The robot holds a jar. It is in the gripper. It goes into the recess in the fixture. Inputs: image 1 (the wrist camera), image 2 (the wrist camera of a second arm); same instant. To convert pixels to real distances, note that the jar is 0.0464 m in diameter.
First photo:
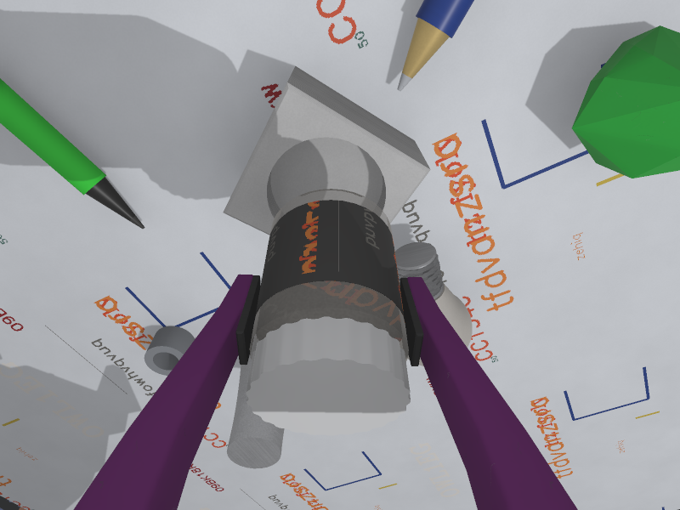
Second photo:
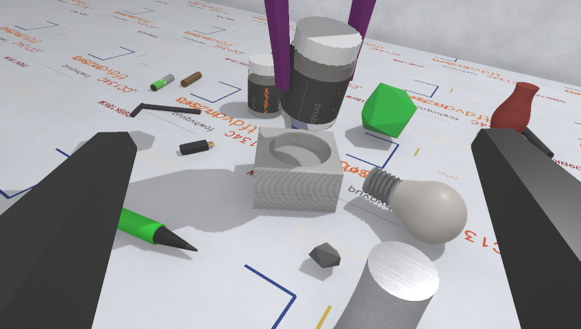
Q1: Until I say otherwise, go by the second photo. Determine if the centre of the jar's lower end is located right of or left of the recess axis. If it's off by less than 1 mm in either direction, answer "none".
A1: Right
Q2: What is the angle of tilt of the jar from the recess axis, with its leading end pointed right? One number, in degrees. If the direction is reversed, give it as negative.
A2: -6.5
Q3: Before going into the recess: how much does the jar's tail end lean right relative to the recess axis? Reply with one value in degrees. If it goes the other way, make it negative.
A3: 6.5
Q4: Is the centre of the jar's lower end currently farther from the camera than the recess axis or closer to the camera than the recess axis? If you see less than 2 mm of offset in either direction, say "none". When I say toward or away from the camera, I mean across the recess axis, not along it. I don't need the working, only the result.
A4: none
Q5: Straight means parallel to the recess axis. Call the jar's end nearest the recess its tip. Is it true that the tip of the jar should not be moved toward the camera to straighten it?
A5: No
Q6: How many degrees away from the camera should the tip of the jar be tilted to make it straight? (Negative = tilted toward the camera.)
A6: -9.8°
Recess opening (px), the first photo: (326, 196)
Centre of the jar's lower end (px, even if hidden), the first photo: (331, 235)
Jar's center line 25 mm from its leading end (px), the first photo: (330, 283)
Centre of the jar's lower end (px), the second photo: (307, 113)
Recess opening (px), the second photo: (300, 148)
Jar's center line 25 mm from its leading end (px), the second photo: (314, 87)
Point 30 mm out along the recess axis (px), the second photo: (303, 117)
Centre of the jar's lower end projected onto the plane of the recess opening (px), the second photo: (303, 148)
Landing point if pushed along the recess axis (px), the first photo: (331, 199)
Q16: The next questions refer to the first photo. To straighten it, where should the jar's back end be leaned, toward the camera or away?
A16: It should be leaned toward the camera.
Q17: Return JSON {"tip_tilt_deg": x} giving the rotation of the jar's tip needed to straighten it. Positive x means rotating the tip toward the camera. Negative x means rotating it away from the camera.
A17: {"tip_tilt_deg": -11.7}
